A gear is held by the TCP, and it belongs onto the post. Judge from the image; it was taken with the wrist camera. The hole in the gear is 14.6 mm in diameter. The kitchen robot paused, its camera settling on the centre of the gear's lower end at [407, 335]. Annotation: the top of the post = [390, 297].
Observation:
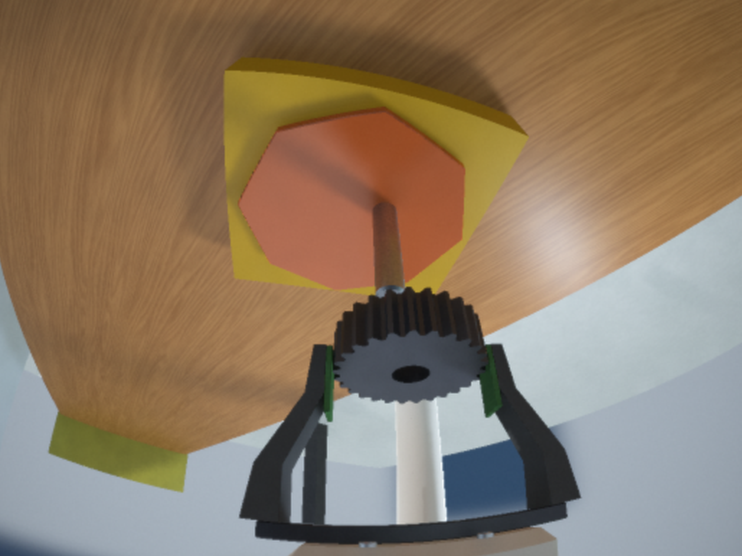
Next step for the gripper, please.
Tilt the gear's back end 3° further from the camera, pivoting on its leading end. Move the gear 6 mm to the left. Then guide it straight on.
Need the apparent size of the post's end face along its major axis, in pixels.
25 px
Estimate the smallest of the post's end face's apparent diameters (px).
15 px
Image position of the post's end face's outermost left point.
[378, 298]
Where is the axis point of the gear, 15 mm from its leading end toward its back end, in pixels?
[410, 368]
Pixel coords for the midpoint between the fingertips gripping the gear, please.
[409, 352]
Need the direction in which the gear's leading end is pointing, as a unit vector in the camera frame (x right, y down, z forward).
[0.01, -0.81, 0.59]
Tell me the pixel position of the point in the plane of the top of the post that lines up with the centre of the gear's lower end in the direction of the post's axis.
[404, 295]
